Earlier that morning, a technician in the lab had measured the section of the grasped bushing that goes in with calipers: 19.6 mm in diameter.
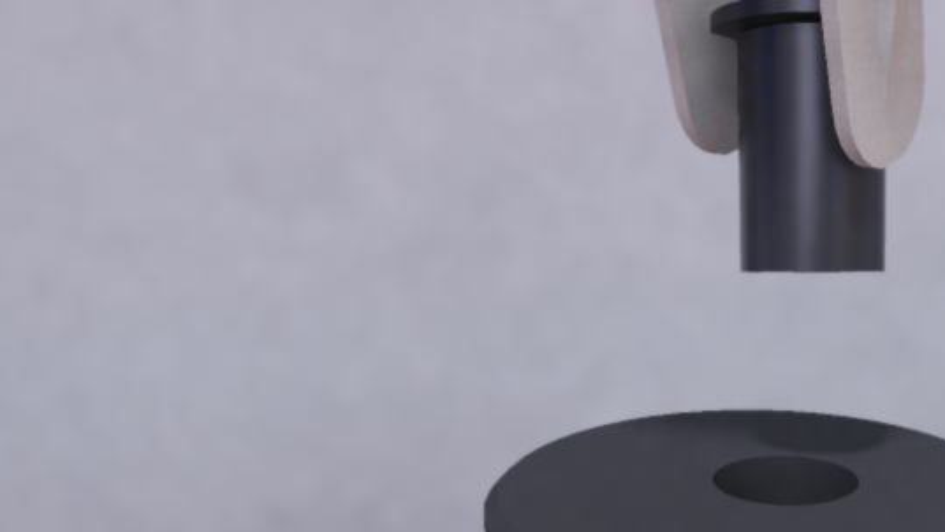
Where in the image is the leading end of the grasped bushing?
[812, 272]
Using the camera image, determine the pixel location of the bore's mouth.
[785, 479]
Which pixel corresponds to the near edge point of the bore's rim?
[784, 505]
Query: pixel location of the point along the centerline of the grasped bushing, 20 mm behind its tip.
[812, 116]
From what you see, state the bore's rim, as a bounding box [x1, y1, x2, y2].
[712, 456, 859, 505]
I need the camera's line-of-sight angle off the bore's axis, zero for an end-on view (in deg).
70 degrees
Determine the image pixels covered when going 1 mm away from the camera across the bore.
2.5
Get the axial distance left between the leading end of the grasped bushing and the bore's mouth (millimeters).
26.4 mm
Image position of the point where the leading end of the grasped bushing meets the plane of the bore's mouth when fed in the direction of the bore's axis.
[806, 458]
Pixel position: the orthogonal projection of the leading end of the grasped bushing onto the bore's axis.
[791, 283]
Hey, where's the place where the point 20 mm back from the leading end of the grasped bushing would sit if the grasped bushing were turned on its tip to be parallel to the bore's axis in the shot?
[817, 115]
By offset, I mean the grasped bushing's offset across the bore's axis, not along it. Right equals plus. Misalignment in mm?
2.8 mm
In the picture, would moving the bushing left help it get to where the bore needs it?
Yes
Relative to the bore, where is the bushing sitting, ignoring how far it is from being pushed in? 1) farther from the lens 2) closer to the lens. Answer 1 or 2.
1
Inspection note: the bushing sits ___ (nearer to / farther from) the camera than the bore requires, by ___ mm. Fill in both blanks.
Farther from, 9.1 mm
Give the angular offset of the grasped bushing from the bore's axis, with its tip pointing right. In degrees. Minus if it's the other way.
+2
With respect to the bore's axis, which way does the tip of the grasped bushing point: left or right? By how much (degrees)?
Right, 2 degrees
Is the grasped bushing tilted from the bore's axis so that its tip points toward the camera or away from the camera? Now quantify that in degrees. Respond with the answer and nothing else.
Toward, 10 degrees
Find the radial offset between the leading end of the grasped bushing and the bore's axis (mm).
9.5 mm
